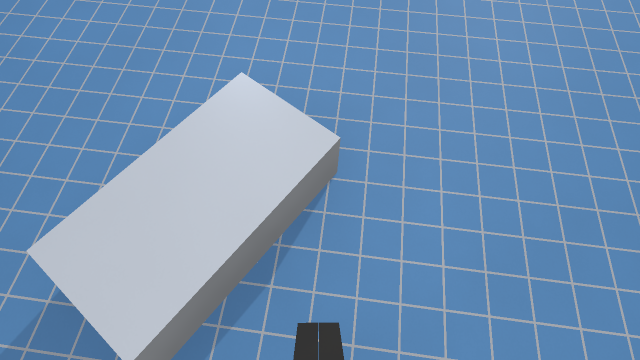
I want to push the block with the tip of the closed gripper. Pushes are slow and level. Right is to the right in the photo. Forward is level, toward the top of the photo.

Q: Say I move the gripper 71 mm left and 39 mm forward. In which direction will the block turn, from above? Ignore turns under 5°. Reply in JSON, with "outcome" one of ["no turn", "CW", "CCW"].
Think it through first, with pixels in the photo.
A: The push goes from (318, 346) to (136, 234).
In the photo, it goes mostly left.
The center of mass is at (207, 205).
The push's line passes below the center of mass.
Pushing left, below the center of mass, turns it clockwise.
Answer: {"outcome": "CW"}
